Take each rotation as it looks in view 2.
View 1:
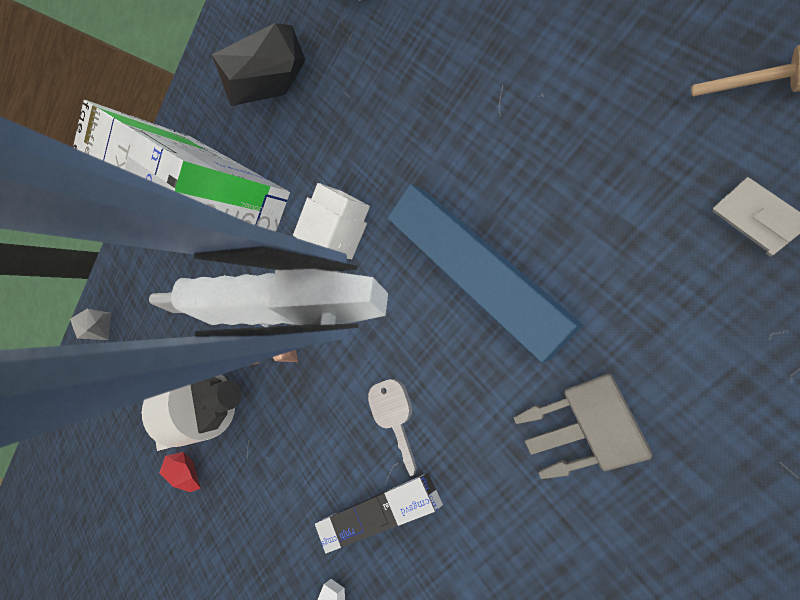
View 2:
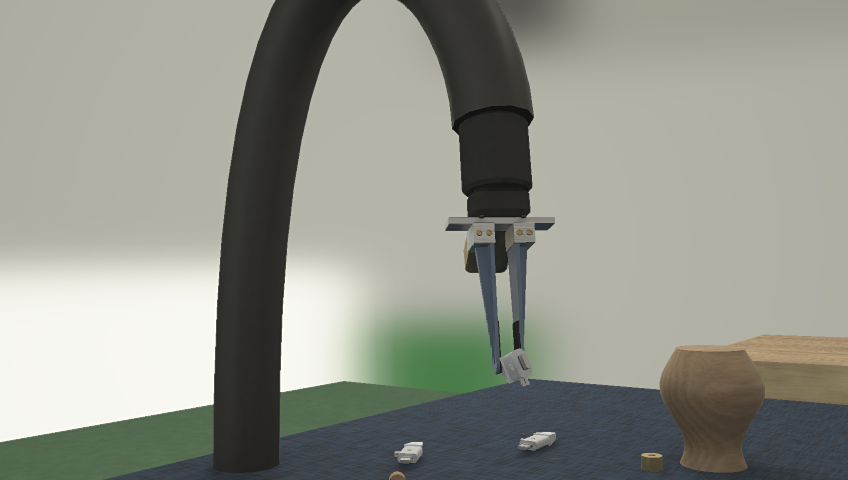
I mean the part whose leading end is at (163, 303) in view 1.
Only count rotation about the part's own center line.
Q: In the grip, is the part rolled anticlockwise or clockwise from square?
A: Anticlockwise
